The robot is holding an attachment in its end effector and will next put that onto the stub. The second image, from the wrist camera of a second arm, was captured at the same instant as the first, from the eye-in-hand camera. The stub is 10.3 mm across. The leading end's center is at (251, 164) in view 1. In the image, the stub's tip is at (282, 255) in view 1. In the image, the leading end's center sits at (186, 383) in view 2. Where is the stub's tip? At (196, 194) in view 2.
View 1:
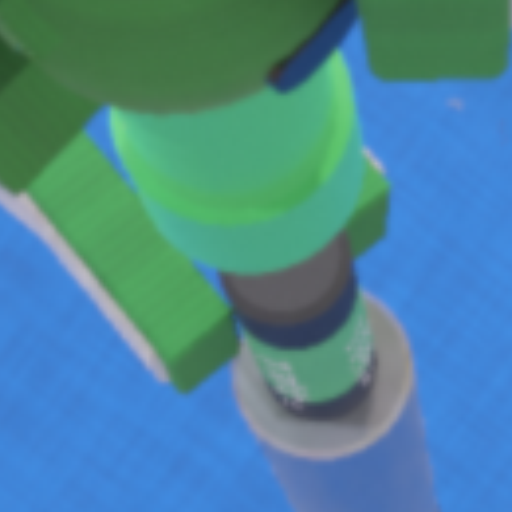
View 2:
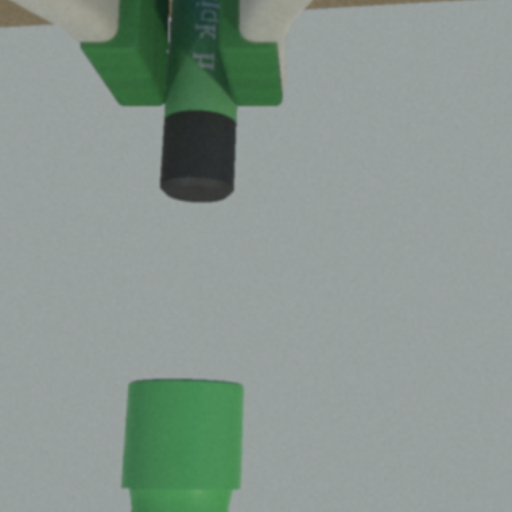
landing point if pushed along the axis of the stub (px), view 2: (196, 194)
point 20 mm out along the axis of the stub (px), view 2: (189, 339)
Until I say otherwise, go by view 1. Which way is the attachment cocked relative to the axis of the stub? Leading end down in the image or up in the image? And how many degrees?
0 deg
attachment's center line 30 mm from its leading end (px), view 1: (200, 17)
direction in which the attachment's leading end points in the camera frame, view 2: [0.01, -0.95, 0.30]
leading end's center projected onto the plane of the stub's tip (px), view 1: (282, 255)
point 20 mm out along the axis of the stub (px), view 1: (259, 186)
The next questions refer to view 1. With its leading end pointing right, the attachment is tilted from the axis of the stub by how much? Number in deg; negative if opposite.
0
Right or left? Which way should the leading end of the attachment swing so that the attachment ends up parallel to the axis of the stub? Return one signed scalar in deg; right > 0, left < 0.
0
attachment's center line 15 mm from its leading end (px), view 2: (180, 506)
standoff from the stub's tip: 26 mm
